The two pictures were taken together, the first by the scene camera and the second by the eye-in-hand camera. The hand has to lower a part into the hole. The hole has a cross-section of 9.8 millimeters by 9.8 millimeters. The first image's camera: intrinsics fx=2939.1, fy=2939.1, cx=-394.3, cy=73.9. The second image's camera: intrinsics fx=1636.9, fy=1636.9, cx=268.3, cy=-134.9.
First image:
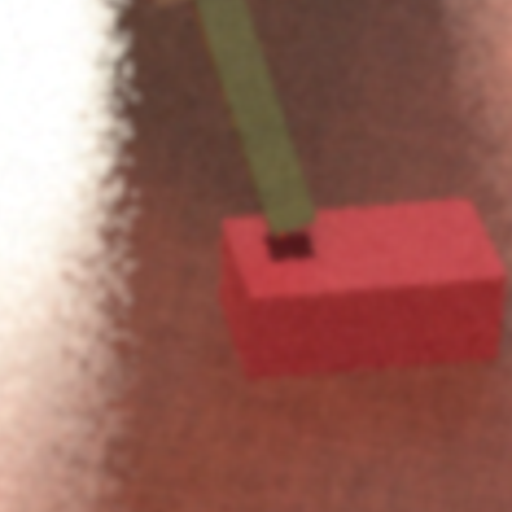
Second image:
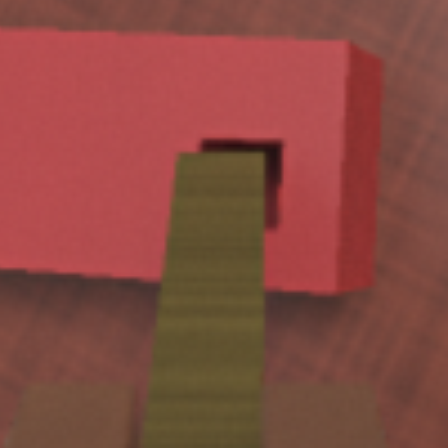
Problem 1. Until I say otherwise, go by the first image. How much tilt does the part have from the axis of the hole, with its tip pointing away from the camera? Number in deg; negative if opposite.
-24
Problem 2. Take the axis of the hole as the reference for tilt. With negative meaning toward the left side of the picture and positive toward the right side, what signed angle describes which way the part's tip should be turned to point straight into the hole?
-21°
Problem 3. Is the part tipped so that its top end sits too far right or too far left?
left
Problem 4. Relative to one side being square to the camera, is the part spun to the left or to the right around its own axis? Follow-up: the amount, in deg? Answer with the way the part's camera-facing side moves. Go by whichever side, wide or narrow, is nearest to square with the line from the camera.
Unclear from this view: probably between 28° left and 10° right. A closer look or another angle would help.
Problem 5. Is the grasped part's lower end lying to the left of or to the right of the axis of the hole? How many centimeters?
0.03 cm right
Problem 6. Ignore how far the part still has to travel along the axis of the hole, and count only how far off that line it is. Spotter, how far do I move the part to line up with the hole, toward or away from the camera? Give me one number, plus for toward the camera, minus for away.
+1.1 mm
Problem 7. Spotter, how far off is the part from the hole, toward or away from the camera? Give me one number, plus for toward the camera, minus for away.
-1.1 mm
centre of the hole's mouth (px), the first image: [289, 245]
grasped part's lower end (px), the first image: [291, 224]
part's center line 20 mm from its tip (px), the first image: [262, 136]
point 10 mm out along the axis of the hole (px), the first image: [291, 208]
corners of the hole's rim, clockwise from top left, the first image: [261, 234], [306, 230], [317, 257], [271, 261]
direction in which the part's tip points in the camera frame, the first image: [0.33, 0.94, 0.09]
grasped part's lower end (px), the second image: [221, 191]
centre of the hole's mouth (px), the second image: [238, 183]
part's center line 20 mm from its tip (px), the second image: [215, 286]
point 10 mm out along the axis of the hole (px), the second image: [213, 181]
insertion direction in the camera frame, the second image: [0.25, 0.20, 0.95]
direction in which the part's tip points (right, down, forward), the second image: [0.00, -0.27, 0.96]
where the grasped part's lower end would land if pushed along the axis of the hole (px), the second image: [233, 192]
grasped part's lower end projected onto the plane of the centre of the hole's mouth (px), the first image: [290, 242]
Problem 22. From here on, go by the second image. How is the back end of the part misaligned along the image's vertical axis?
Tilted down
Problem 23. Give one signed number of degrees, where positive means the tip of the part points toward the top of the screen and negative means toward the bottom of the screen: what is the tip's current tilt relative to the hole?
27
